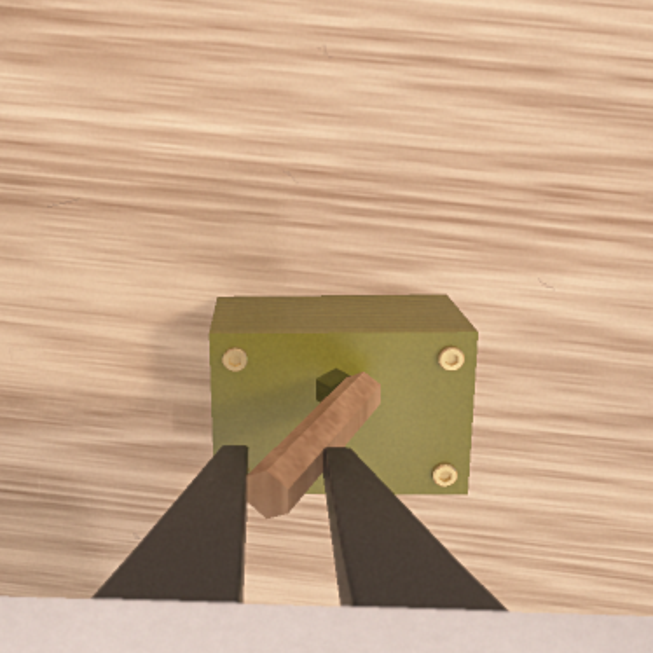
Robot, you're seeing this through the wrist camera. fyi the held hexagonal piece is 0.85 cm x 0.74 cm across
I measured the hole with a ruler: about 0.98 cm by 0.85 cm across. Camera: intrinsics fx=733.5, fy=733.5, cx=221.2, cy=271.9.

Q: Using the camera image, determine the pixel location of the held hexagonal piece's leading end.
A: [363, 390]

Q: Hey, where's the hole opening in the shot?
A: [335, 389]

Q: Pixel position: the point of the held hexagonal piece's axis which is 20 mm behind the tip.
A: [325, 431]

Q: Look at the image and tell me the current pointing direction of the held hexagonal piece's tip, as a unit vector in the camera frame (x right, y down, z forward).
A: [0.50, -0.24, 0.83]

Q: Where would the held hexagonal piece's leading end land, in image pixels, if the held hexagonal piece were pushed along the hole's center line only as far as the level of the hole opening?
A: [359, 379]

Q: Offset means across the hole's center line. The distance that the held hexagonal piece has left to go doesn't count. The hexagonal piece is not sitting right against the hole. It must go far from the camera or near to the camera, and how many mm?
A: Far from the camera, by 1 mm.

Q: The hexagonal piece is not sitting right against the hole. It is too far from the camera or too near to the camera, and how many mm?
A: Too near to the camera, by 1 mm.

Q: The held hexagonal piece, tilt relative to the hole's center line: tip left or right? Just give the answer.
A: right

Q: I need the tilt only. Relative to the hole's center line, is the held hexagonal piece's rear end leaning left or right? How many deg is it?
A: 26° left
